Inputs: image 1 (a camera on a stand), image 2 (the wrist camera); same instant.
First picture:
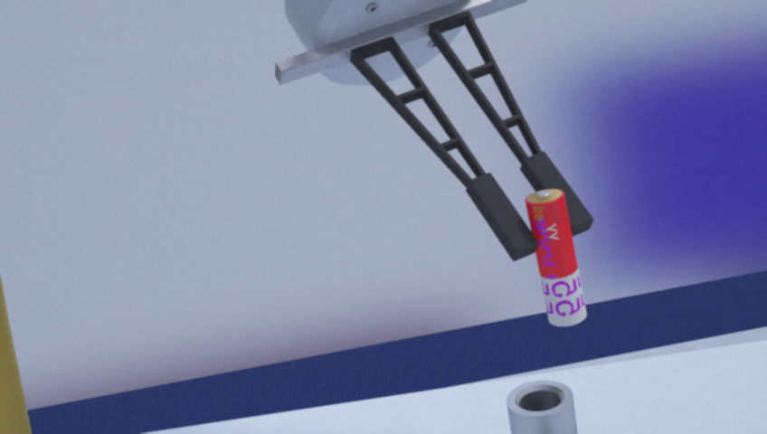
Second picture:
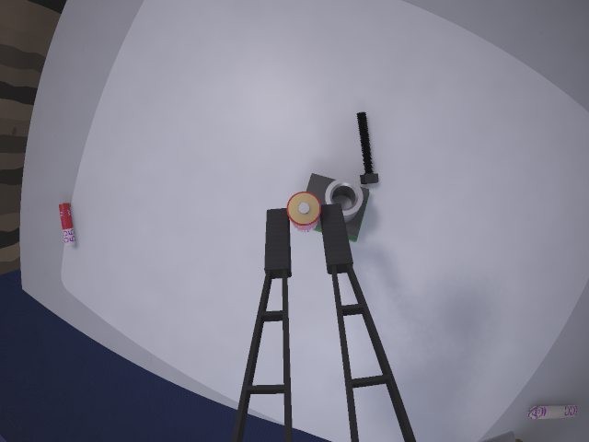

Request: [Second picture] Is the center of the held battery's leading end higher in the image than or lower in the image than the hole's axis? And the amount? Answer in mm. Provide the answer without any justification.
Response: lower, 17 mm
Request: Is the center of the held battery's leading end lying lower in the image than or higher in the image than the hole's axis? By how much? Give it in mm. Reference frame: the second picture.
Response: lower, 17 mm
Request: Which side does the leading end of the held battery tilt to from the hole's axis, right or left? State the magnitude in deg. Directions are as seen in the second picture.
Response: left, 3 degrees
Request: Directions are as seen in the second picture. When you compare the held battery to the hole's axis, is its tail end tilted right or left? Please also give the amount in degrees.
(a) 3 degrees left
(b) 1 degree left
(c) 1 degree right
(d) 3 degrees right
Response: d
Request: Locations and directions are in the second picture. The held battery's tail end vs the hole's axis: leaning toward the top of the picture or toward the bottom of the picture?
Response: down
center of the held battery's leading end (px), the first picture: (567, 318)
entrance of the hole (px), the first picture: (539, 397)
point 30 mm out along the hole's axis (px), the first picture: (530, 325)
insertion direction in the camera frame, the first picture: [0.16, 0.91, 0.37]
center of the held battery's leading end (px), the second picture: (304, 220)
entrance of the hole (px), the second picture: (344, 196)
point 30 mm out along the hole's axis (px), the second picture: (347, 184)
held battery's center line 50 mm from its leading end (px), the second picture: (303, 208)
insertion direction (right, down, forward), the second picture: [0.09, 0.15, 0.98]
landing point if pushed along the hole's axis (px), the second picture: (306, 224)
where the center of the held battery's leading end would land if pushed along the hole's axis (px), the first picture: (572, 357)
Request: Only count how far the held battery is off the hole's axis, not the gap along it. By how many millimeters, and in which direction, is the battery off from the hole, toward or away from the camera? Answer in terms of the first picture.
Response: 26 mm away from the camera
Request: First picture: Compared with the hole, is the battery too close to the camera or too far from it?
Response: Too far
